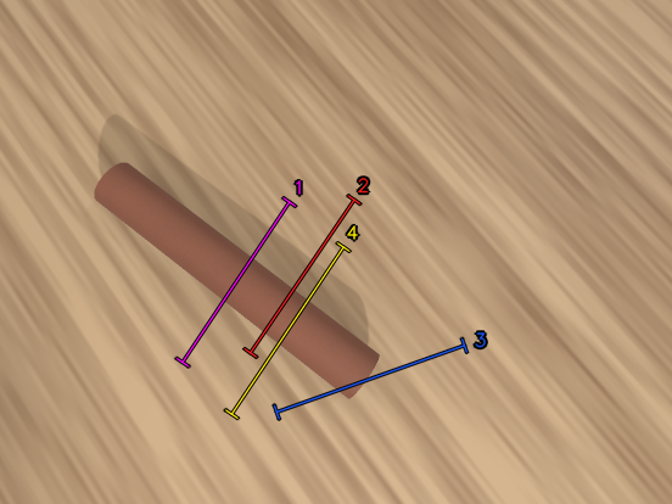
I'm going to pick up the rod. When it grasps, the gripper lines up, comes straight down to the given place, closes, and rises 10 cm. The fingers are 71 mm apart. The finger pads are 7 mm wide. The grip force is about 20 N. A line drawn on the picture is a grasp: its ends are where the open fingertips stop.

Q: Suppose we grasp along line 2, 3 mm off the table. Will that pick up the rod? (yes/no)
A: yes
